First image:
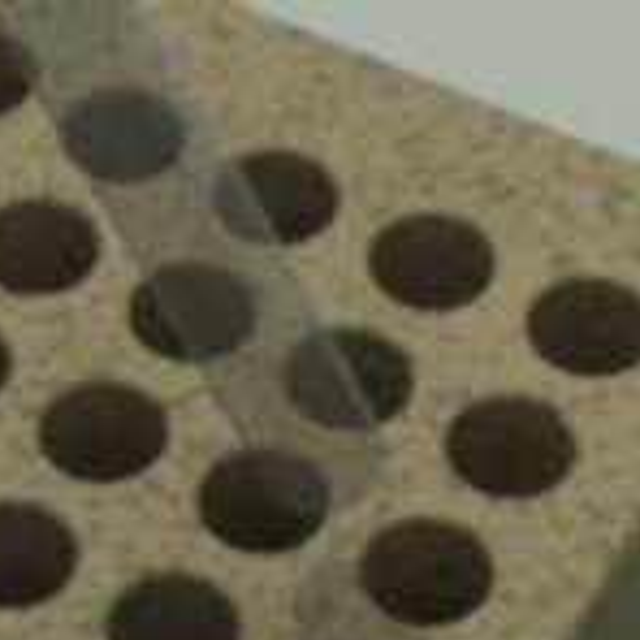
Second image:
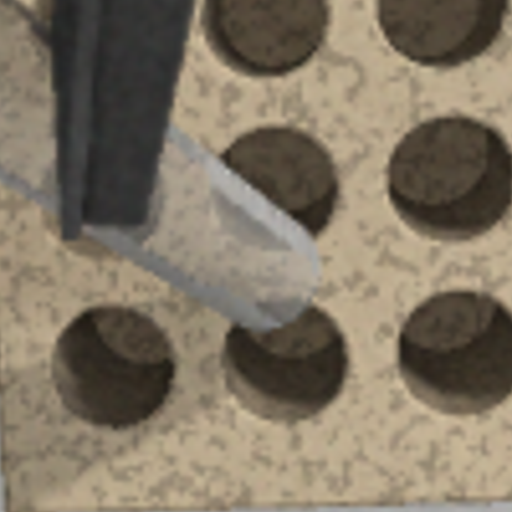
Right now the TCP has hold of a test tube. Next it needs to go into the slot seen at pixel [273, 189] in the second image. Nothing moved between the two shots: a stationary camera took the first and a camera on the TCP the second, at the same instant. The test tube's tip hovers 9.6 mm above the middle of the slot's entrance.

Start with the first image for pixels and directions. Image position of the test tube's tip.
(331,468)
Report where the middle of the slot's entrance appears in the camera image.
(262,499)
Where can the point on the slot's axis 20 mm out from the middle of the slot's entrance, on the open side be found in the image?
(269,356)
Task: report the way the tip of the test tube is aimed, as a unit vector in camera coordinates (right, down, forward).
[0.38, 0.47, 0.80]
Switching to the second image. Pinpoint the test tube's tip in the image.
(265,273)
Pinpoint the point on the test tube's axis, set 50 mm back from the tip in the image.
(96,155)
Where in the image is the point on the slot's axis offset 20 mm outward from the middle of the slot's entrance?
(267,206)
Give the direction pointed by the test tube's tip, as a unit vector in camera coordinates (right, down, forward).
[0.40, 0.23, 0.89]
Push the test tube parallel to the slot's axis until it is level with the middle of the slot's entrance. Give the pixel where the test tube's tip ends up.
(268,262)
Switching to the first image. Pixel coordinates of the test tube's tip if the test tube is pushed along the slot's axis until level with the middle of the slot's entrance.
(326,536)
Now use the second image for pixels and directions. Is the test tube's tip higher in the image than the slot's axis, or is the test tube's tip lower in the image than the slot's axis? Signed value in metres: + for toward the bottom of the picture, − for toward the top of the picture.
0.0073
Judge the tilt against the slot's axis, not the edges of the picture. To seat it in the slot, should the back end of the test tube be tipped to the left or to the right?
right
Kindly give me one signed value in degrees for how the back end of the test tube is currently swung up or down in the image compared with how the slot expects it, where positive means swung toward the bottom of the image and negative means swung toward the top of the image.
-17°
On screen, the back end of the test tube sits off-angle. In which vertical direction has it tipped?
Up
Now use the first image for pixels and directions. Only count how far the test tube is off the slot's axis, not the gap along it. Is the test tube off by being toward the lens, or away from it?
Toward the lens, 4.0 mm.
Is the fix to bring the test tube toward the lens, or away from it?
Away from the lens, 4.0 mm.
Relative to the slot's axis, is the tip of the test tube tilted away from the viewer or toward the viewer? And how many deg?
away, 4°
